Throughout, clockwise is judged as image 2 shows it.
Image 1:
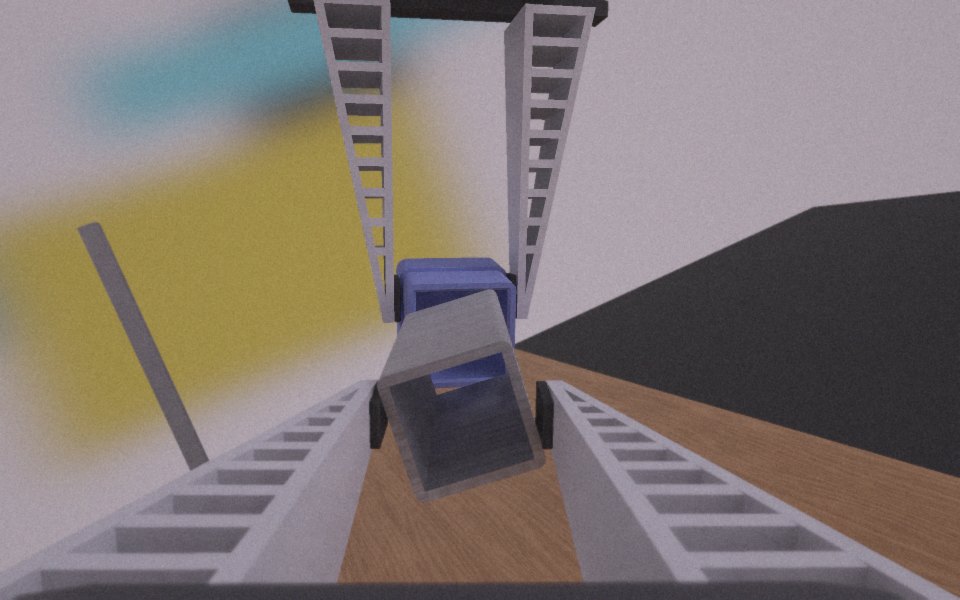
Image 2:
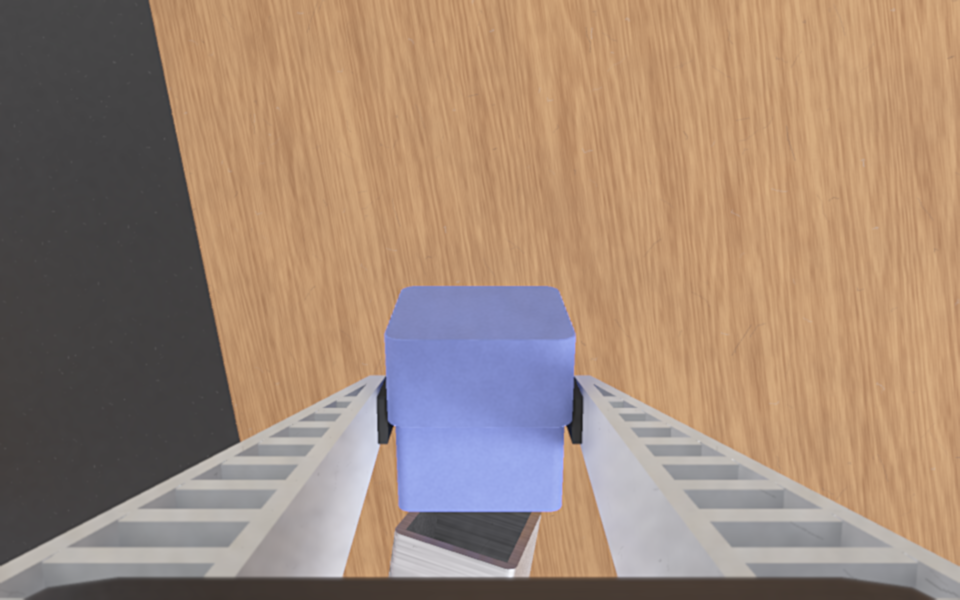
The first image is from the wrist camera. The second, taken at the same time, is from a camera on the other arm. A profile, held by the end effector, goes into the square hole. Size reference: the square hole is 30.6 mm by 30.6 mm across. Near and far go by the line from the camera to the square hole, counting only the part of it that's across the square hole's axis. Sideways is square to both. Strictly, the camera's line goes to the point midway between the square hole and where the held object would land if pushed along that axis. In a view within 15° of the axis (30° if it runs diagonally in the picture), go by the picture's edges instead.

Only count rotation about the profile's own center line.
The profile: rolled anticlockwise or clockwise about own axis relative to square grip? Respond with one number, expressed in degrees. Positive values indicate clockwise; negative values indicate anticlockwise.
18
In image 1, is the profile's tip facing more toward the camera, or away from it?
away
